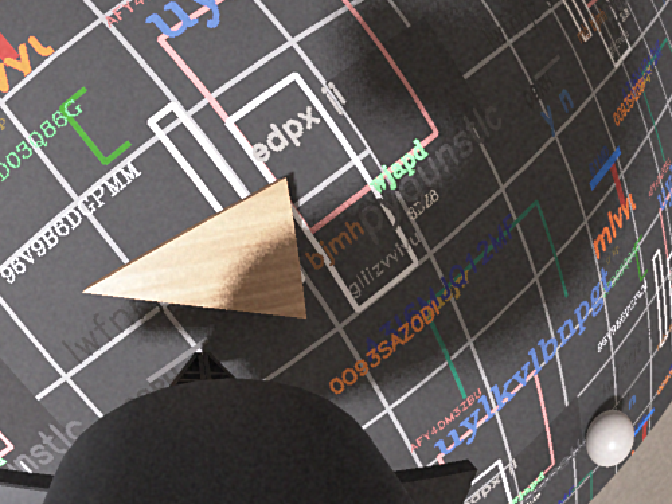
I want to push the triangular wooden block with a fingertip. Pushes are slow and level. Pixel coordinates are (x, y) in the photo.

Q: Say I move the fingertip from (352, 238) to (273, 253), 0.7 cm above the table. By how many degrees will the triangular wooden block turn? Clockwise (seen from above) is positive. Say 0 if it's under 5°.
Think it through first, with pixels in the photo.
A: In the photo, it goes mostly left.
The center of mass is at (224, 261).
The push's line passes through the center of mass.
Pushing left, through the center of mass, slides it with almost no turn.
Answer: 0
